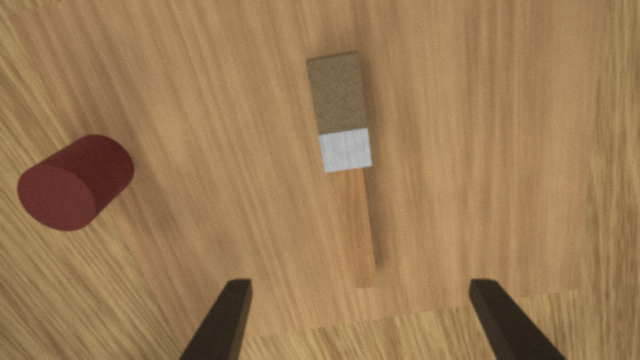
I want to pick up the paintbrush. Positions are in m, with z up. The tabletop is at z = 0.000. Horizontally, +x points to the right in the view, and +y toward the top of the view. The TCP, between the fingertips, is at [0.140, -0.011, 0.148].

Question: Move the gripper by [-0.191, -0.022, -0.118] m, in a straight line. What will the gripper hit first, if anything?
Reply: The plastic cylinder

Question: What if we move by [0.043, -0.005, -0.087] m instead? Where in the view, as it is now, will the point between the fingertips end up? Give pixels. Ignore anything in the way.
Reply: [429, 178]

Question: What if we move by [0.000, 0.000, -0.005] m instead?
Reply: [359, 275]

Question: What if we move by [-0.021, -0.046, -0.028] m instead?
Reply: [302, 323]

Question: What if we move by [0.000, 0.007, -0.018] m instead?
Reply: [357, 234]

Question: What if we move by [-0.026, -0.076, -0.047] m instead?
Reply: [295, 338]

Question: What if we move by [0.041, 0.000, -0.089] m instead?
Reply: [426, 168]

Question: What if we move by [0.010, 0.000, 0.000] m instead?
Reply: [392, 286]

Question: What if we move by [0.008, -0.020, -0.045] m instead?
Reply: [369, 249]
